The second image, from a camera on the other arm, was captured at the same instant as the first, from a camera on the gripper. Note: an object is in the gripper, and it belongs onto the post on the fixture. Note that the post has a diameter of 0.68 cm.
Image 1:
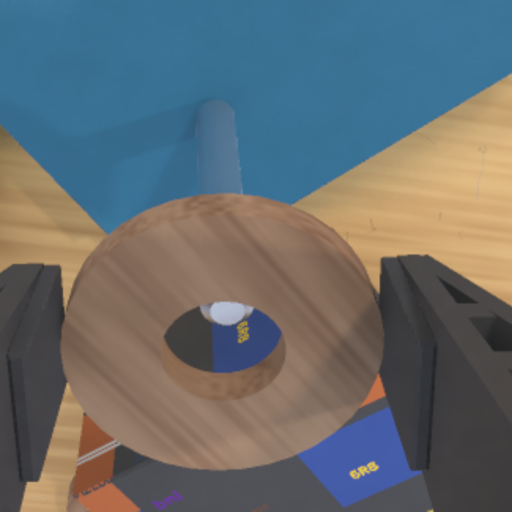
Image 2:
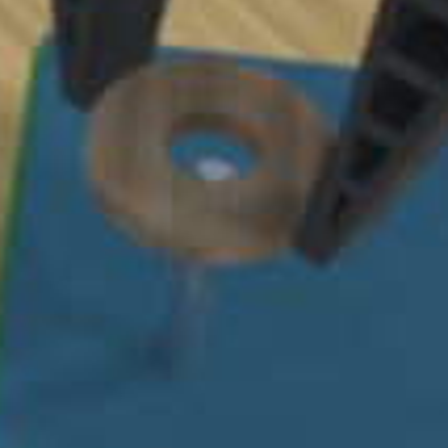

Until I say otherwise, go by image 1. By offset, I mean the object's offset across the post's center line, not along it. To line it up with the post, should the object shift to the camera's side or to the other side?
the camera's side
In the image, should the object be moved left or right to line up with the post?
Right
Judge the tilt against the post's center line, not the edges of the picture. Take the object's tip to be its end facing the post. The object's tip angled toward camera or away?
away
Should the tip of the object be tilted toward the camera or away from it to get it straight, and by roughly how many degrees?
Toward the camera, 3°
